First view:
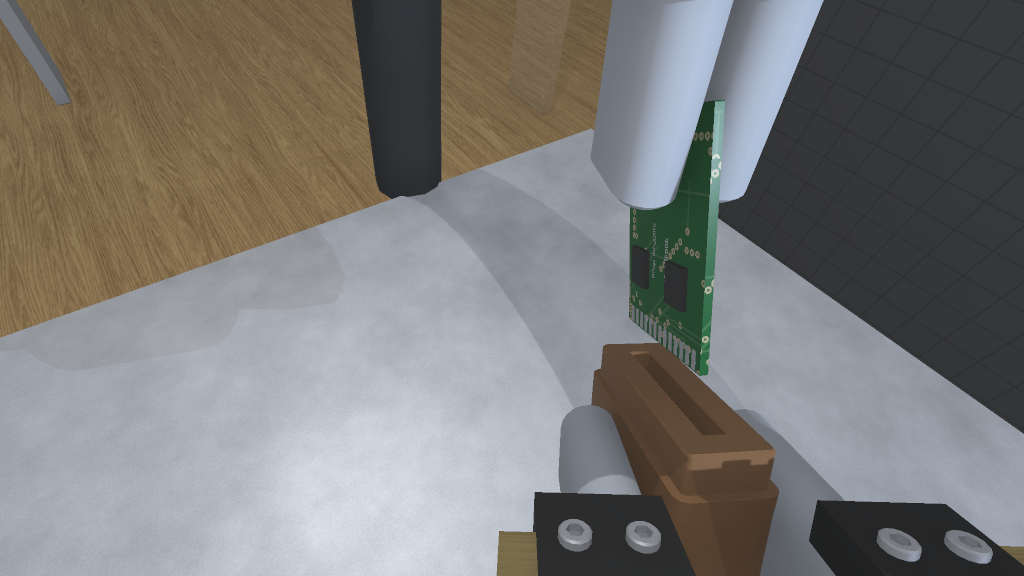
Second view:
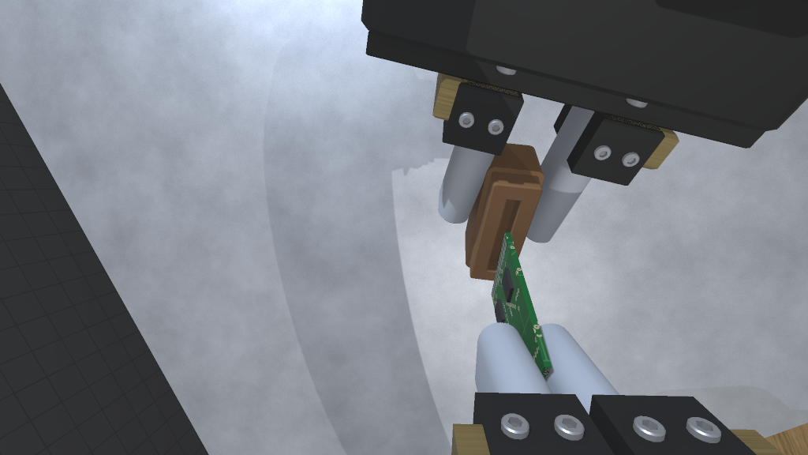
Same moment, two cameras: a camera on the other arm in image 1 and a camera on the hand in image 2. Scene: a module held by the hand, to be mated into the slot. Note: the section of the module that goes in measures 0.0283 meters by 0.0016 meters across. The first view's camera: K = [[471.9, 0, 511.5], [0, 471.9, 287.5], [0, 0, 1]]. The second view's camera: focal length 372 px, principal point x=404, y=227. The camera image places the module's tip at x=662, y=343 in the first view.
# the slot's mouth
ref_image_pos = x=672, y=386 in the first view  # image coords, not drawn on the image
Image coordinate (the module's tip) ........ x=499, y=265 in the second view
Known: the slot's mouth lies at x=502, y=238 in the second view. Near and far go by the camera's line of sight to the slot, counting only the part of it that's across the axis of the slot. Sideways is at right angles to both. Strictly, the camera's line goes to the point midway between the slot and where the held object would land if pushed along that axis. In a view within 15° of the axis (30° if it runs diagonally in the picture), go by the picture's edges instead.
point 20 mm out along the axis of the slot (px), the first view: x=686, y=284
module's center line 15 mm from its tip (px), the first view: x=665, y=270
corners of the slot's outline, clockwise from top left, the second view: x=507, y=200, x=520, y=201, x=498, y=271, x=487, y=270
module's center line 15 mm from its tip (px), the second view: x=509, y=301
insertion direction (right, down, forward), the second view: [0.11, -0.64, 0.76]
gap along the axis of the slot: 6.2 mm
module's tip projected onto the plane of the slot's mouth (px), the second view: x=498, y=252
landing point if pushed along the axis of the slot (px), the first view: x=659, y=371

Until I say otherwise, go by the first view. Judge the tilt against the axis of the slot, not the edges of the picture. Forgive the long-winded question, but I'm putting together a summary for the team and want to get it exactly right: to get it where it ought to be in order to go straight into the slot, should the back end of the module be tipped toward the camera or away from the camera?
Away

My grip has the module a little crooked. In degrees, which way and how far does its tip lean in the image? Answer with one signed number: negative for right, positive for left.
-5°

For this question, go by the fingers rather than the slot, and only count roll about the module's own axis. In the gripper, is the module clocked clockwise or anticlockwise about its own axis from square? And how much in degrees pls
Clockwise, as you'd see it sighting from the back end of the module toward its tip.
1° anticlockwise

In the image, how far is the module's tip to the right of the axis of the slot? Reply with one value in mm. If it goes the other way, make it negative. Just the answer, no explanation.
-2.7

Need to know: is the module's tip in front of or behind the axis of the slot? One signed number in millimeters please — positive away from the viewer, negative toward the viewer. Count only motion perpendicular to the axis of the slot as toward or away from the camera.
5.3

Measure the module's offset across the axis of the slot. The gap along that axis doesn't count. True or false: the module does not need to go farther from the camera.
True

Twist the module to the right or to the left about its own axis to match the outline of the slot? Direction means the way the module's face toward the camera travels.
left

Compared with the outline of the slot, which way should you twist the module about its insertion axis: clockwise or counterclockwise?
Twist it clockwise.

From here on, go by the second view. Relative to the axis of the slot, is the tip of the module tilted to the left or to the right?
left

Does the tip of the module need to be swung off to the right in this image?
Yes.
